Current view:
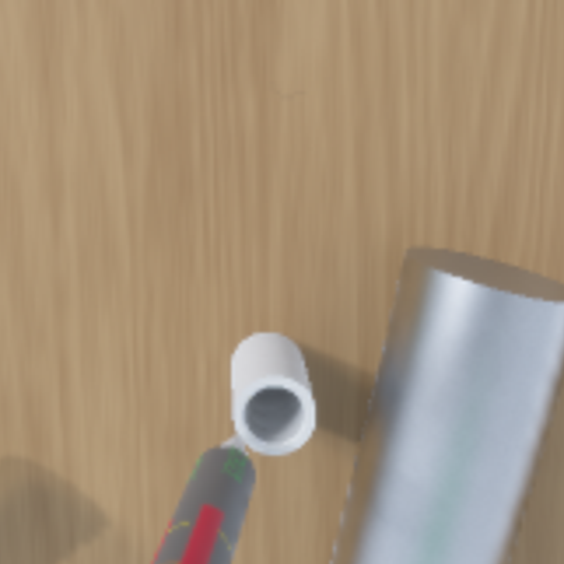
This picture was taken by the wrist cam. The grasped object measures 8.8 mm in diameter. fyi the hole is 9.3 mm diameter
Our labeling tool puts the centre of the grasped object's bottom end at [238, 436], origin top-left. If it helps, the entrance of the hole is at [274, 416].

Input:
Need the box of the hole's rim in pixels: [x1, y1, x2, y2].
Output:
[245, 387, 304, 444]

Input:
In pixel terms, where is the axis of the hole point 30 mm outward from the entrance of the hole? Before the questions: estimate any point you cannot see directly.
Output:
[284, 483]

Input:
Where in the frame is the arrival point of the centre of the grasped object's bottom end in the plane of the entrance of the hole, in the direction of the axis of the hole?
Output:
[238, 434]

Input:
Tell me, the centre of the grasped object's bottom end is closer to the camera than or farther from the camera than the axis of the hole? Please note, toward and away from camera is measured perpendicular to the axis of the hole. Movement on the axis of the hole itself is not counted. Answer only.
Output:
Farther

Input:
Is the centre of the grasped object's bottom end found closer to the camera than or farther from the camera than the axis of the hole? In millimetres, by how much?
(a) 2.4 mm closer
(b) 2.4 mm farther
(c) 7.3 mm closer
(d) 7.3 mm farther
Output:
b

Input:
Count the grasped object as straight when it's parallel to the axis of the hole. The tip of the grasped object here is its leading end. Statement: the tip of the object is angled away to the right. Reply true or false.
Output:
true

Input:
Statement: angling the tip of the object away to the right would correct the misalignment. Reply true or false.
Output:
false

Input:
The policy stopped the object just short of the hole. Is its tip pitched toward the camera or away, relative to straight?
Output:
Its tip is pitched away from the camera.

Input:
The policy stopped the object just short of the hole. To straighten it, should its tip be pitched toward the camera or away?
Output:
Its tip should be pitched toward the camera.

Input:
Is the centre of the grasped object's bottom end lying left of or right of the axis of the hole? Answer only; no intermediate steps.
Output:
Left

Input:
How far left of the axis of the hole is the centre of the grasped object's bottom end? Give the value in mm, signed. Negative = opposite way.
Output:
5.9
